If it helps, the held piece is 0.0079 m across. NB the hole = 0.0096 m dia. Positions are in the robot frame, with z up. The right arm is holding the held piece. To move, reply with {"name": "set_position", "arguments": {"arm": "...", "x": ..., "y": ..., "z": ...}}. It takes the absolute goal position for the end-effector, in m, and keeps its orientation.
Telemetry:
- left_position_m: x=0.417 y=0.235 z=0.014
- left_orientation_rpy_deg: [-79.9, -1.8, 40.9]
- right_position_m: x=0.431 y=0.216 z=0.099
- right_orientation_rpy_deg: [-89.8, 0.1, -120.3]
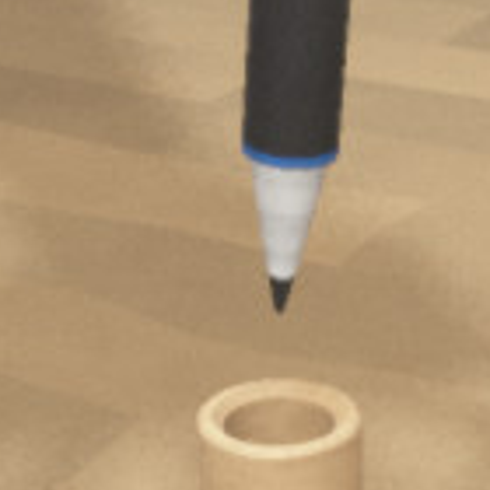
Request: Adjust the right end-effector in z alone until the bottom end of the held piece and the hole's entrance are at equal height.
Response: {"name": "set_position", "arguments": {"arm": "right", "x": 0.431, "y": 0.216, "z": 0.091}}
